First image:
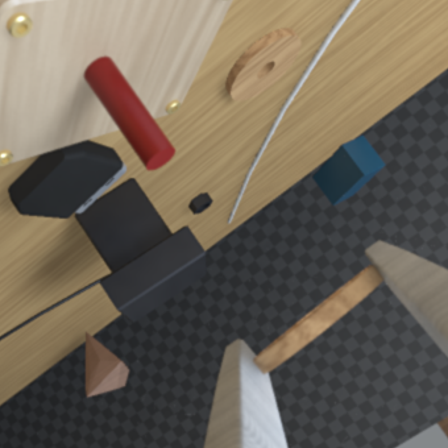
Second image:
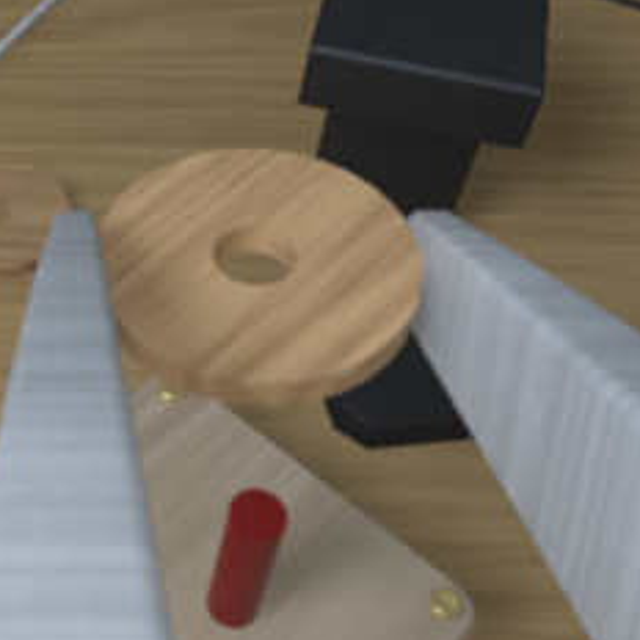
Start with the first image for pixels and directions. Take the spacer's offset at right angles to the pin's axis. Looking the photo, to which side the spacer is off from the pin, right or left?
Right
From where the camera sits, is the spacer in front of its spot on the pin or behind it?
in front
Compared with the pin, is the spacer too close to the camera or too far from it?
Too close
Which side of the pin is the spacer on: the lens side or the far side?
the lens side
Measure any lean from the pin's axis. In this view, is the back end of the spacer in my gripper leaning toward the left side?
No
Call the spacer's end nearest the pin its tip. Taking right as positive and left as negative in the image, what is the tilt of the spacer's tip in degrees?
-4°
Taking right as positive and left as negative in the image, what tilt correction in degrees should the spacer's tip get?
4°
